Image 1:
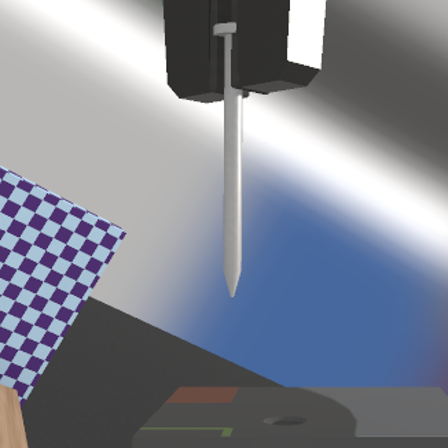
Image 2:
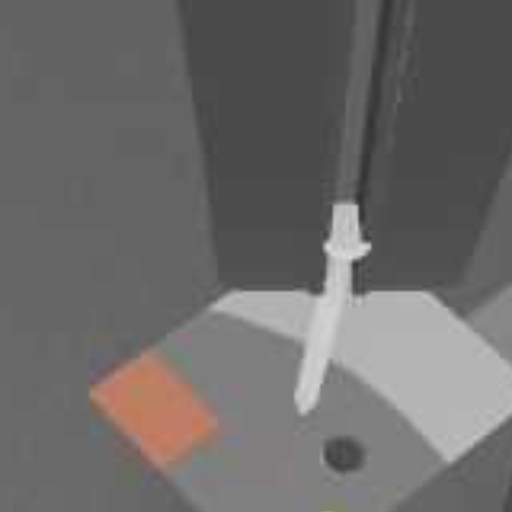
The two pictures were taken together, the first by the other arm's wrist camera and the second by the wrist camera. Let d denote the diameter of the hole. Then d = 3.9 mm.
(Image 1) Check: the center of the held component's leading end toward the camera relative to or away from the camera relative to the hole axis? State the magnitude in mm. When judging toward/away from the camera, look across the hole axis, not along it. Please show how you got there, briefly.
Image 1: tip at (232, 297), hole at (285, 420)
Image 2: tip at (302, 413), hole at (343, 453)
Let g be the gap along the axis, d the offset away from image 1's camera, and s the offset to the right in image 1
s ≈ -5.8 mm
In image 1 it looks 12.7 mm out along the axis: 0.98 g + 0.2 d + 0.01 s = 12.7
In image 2 it looks -4.1 mm across the axis (right is positive): -0.81 d + 0.59 s = -4.1
Solving: g = 12.8 mm, d = 0.8 mm
=> Away, 0.8 mm
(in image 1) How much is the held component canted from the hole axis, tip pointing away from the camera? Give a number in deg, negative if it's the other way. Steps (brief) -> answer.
Tip at (232, 297)
20 mm back along its center line: (233, 112)
If it were straight, that would be at (234, 114)
The difference has a component of 2.6 px toward the camera
At about 1.54 px/mm, that's 2.6 / 1.54 = 1.7 mm
Its rear end leans asin(1.7 / 20) = 5° that way, so its tip points away from the camera
=> 5
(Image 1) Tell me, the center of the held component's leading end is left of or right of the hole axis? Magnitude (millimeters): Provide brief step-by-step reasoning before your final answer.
Tip at (232, 297), hole at (285, 420)
Gap along the axis ≈ 12.8 mm
Pushed straight in, it lands at (230, 419)
Its miss has a component of 54.7 px left
Scale that way ≈ 9.49 px/mm
Offset = 54.7 / 9.49 = 5.8 mm
=> Left, 5.8 mm
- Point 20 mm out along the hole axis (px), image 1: (286, 230)
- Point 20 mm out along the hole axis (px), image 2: (360, 336)
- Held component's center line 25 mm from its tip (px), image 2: (339, 259)
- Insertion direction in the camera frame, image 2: [0.00, 0.54, 0.84]
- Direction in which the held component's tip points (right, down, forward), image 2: [-0.06, 0.48, 0.88]
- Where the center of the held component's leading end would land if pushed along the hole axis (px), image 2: (294, 484)
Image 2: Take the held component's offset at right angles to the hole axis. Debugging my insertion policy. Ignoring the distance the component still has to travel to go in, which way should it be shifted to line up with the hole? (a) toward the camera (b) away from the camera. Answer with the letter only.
b
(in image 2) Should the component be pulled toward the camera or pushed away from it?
pushed
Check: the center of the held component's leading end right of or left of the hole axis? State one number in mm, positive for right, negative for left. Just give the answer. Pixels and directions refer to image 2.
-4.2
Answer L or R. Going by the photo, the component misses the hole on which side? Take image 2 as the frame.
L
